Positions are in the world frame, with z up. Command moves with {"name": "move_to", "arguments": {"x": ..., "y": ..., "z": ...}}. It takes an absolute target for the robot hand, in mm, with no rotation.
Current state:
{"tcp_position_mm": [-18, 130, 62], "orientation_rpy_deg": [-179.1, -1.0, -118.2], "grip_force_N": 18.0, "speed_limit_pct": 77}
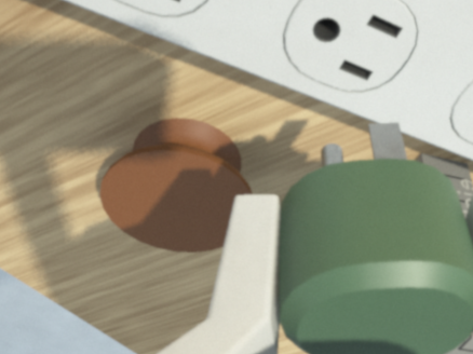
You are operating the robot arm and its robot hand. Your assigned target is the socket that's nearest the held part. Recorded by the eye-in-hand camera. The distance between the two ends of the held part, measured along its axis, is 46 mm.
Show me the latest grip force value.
18.0 N

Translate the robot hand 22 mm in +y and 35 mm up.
{"name": "move_to", "arguments": {"x": -18, "y": 152, "z": 97}}

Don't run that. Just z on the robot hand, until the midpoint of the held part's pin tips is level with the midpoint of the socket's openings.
{"name": "move_to", "arguments": {"x": -18, "y": 130, "z": 42}}
